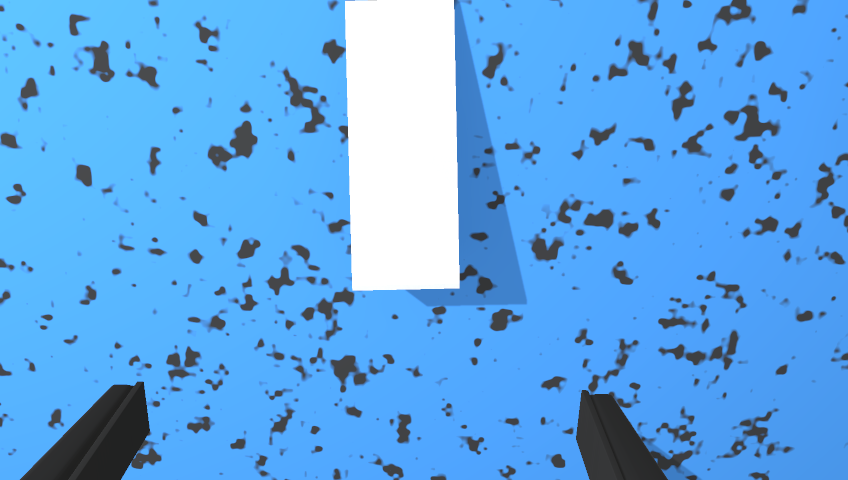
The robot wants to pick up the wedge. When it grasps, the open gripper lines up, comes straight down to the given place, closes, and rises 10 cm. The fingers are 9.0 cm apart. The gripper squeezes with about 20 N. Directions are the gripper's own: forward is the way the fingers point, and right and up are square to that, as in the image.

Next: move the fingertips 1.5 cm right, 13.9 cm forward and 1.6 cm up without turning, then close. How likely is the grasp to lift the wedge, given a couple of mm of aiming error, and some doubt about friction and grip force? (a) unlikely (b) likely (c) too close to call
c

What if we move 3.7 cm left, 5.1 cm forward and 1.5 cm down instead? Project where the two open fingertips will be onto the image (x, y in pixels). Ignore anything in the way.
(85, 346) and (404, 353)

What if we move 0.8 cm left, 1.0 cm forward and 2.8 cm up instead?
(109, 262) and (542, 272)
